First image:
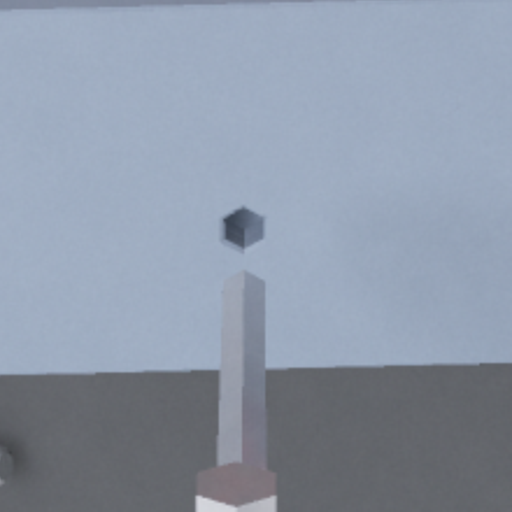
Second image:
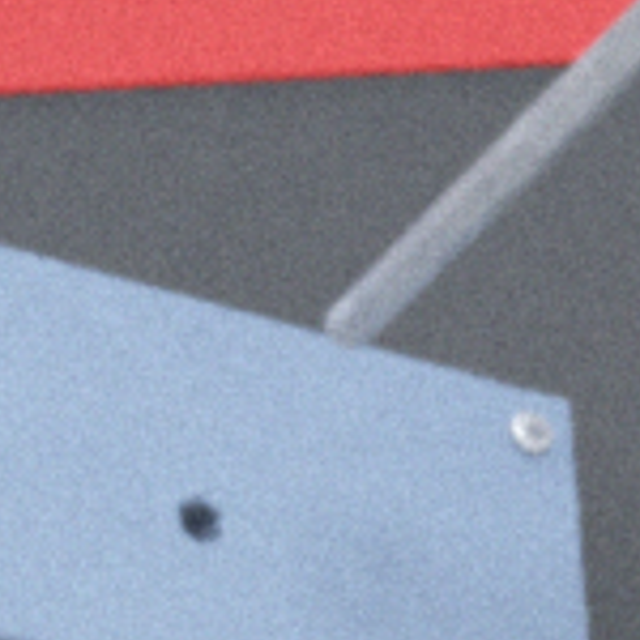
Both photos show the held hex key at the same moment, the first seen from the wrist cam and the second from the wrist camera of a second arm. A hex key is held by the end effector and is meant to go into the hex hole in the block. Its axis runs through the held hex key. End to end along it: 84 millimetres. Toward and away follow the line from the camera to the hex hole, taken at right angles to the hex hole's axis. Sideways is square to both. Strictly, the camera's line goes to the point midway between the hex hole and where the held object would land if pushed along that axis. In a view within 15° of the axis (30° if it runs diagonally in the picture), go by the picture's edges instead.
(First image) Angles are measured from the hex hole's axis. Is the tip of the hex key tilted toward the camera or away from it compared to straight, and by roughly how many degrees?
Away from the camera, 2°
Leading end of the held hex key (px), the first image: [243, 290]
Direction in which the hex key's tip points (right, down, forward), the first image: [0.01, -0.48, 0.88]
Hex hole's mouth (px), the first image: [244, 230]
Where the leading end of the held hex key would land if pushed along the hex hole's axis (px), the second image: [202, 464]

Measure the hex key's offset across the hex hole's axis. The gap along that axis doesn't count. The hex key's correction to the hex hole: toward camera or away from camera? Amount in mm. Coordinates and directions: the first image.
Away from camera, 5.7 mm.
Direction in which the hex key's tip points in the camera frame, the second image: [-0.48, 0.37, 0.80]
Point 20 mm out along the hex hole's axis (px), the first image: [244, 324]

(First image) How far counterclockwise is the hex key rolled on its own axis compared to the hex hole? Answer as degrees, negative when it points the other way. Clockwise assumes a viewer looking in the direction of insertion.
-2

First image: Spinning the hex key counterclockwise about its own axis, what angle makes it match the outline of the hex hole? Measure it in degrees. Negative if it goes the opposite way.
2
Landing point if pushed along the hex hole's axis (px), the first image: [243, 176]
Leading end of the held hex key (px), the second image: [343, 332]
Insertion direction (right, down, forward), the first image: [0.00, -0.51, 0.86]
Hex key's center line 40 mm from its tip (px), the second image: [619, 56]
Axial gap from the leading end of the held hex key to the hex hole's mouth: 24.4 mm
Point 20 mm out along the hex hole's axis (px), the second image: [318, 416]
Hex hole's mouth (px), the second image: [203, 520]
